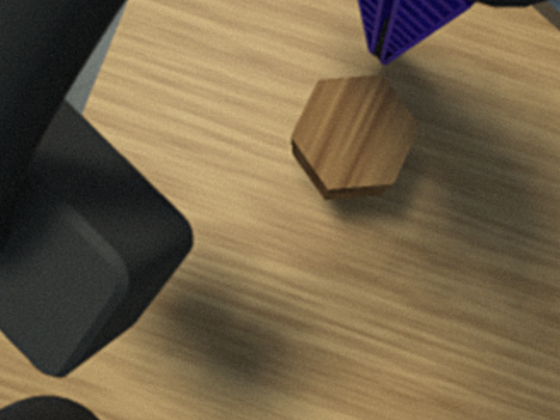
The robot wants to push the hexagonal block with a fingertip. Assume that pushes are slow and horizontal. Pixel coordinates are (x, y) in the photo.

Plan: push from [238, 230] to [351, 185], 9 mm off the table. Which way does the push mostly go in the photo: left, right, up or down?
right

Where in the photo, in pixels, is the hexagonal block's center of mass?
[351, 141]

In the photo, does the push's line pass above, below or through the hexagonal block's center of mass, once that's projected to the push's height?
Below it

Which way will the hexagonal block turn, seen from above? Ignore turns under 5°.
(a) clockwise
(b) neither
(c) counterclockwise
c
